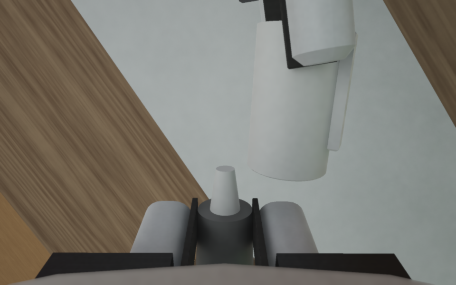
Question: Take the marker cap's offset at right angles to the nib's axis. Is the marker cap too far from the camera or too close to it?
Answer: Too far from the camera, by 1.8 mm.
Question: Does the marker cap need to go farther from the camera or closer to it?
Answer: Closer to the camera, by 1.8 mm.
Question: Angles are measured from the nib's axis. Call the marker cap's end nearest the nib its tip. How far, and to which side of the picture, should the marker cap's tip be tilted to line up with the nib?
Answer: 2° to the right
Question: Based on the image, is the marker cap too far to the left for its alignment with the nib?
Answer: No
